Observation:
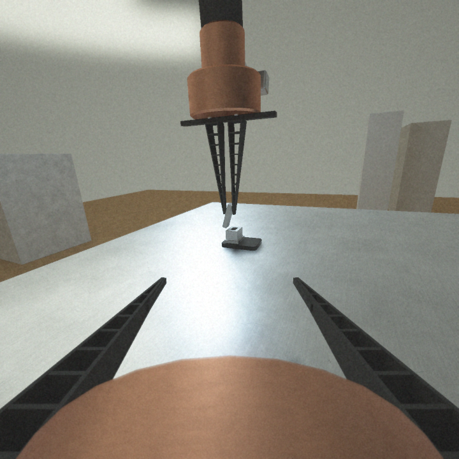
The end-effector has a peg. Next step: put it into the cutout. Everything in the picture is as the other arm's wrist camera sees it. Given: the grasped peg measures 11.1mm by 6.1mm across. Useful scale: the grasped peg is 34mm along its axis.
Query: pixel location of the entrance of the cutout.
(234, 228)

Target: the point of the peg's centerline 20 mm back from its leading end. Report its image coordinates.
(228, 213)

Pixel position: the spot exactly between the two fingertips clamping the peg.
(229, 214)

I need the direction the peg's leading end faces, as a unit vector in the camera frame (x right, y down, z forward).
[-0.23, 0.88, 0.42]

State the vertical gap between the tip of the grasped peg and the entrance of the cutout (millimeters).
2.1

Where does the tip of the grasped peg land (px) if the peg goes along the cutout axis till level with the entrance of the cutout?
(225, 228)

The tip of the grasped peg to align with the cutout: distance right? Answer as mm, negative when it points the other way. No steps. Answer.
11.9

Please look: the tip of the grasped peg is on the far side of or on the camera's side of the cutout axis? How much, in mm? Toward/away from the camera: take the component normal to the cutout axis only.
Unclear from this view: probably between 1.0 mm to the far side and 21.0 mm to the far side. I'd look again from closer, or from another side.

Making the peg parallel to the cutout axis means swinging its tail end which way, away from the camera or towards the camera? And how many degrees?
Can't tell exactly from this view: somewhere between 8° towards and 23° away. A closer look or another angle would help.

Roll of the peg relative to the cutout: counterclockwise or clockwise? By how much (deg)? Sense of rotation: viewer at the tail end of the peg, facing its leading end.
Unclear from this view: probably between 45° clockwise and 15° counterclockwise. I'd look again from closer, or from another side.

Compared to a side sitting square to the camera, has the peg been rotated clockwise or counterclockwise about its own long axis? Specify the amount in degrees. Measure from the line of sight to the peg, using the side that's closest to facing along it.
Unclear from this view: probably between 52° clockwise and 7° counterclockwise. I'd look again from closer, or from another side.

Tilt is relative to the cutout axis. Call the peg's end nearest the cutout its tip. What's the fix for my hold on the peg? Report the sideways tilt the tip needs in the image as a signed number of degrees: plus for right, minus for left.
16°

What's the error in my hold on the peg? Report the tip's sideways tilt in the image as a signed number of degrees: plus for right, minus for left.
-16°
